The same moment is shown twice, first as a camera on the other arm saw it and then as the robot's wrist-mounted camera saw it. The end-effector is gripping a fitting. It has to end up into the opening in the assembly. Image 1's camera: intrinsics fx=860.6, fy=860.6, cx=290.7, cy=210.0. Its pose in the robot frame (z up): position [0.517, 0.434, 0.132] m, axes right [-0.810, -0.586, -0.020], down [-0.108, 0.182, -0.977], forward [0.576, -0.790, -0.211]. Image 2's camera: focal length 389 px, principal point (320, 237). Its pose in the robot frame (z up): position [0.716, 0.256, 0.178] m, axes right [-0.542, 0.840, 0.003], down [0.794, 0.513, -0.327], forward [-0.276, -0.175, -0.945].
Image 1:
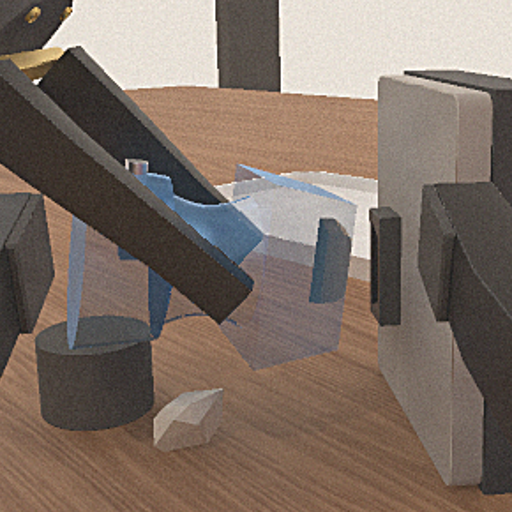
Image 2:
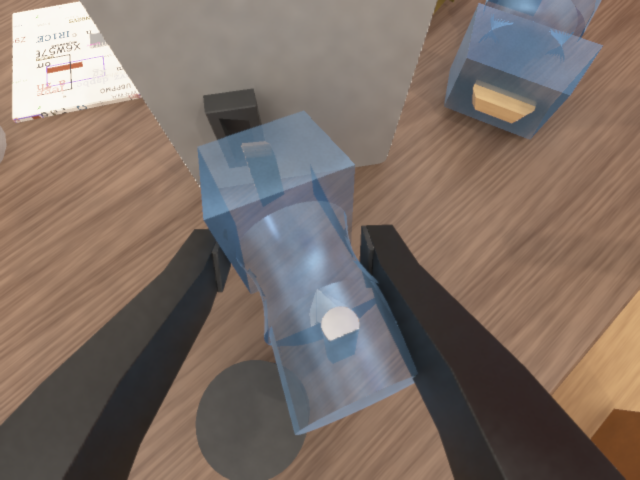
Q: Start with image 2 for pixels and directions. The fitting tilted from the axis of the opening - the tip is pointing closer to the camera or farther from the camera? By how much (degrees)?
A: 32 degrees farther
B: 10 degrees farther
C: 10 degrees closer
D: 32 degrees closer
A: B
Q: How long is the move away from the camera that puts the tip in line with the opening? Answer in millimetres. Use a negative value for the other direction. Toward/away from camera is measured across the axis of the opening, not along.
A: 3.2
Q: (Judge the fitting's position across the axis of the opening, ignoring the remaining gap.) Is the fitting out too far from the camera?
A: No
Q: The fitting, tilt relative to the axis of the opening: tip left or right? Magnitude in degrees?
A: left, 12 degrees
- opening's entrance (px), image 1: (374, 266)
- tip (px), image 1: (344, 265)
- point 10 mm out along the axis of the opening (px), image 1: (345, 267)
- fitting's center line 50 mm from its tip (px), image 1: (200, 260)
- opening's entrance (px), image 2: (241, 141)
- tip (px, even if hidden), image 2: (259, 161)
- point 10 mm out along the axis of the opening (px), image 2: (244, 164)
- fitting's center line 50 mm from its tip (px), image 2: (310, 280)
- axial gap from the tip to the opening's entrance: 11.6 mm
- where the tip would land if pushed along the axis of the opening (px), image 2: (255, 134)
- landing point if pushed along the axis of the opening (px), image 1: (378, 263)
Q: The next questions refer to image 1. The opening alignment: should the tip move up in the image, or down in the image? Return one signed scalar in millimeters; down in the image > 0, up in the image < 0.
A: 0.8
